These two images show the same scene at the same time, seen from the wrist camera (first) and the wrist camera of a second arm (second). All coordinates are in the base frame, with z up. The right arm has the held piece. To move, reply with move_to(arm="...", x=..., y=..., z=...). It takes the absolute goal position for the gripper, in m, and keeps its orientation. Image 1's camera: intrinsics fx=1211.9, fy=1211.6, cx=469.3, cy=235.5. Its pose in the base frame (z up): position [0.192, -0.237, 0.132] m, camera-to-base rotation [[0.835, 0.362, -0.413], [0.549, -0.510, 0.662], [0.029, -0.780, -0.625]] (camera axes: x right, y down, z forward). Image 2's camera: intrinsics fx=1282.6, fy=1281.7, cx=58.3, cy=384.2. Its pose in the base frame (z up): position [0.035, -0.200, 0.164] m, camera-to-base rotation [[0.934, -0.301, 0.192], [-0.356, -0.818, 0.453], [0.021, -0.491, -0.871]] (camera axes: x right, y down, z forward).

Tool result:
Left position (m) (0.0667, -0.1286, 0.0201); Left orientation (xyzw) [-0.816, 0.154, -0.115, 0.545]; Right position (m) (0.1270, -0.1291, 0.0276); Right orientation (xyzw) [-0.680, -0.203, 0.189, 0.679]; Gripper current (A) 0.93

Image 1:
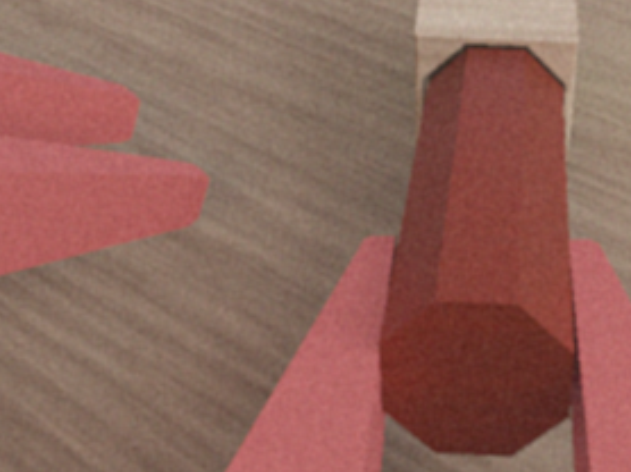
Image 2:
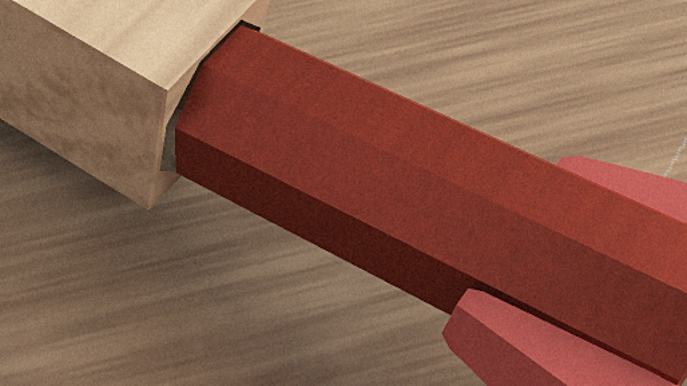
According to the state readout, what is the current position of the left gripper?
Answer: (0.0667, -0.1286, 0.0201)
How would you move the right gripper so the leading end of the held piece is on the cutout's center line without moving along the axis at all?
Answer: move_to(arm="right", x=0.1268, y=-0.1292, z=0.0276)
